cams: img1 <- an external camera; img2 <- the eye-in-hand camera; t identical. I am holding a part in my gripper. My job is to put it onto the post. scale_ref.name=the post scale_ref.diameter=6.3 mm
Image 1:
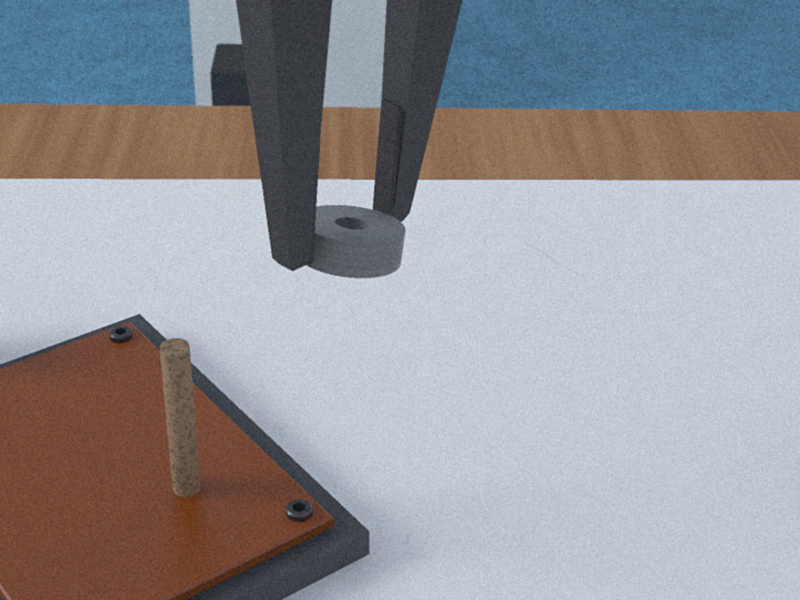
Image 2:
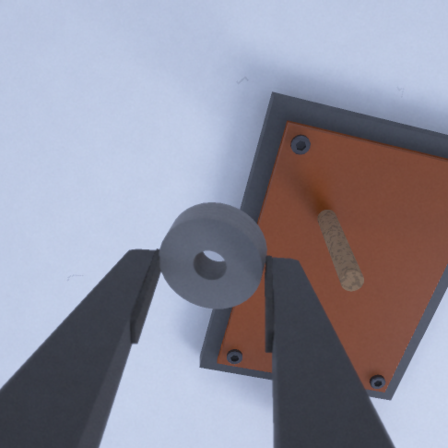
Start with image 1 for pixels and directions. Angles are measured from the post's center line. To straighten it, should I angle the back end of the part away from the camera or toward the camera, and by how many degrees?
Toward the camera, 10 degrees
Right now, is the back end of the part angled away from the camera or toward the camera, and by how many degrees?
Away from the camera, 10 degrees
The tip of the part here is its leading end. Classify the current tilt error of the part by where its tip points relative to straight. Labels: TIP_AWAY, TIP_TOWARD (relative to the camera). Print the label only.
TIP_TOWARD
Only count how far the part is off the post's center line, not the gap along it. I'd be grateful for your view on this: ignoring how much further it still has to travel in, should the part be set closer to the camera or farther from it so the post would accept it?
closer
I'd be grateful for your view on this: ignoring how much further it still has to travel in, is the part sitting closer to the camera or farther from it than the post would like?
farther
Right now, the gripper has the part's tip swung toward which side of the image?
Left
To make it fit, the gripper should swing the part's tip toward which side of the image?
Right
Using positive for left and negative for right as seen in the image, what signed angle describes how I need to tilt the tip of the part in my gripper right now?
-7°
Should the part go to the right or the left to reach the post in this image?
The left
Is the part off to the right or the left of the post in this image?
The right
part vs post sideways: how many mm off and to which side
37.6 mm, right
